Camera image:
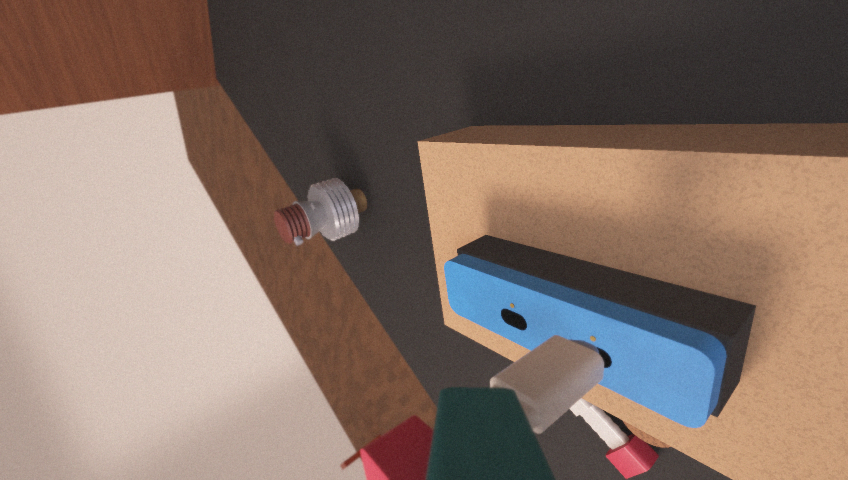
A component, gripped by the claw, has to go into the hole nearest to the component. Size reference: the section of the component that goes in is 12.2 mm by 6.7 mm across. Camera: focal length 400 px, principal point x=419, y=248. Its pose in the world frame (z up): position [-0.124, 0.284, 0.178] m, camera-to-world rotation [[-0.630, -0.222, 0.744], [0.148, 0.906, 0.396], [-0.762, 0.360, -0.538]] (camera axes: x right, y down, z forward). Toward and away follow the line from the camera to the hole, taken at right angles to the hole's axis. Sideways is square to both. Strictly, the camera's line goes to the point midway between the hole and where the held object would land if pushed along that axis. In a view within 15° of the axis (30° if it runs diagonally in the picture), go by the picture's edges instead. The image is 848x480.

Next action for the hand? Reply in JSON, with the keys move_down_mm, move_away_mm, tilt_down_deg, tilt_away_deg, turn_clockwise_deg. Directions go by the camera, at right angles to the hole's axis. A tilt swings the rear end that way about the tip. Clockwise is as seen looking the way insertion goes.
{"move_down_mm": 2.3, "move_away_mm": 11.3, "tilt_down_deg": 3, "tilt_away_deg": 2, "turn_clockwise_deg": 1}
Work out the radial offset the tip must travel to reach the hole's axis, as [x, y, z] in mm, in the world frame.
[3.9, 10.9, 0.0]
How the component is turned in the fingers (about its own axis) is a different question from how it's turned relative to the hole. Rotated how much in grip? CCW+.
+7°
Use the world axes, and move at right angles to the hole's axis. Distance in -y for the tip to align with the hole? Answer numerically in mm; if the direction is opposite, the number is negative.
-10.9
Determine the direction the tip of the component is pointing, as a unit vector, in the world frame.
[-0.03, 0.06, -1.00]
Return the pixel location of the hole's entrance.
x=592, y=354
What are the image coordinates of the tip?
x=588, y=347
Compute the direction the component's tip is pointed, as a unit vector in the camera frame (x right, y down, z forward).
[0.79, -0.30, 0.54]
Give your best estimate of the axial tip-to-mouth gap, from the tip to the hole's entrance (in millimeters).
10.1 mm
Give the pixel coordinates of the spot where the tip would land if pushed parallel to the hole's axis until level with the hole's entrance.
x=605, y=332
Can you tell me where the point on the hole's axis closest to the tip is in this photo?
x=576, y=370
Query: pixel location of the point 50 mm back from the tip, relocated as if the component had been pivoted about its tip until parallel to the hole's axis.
x=475, y=451
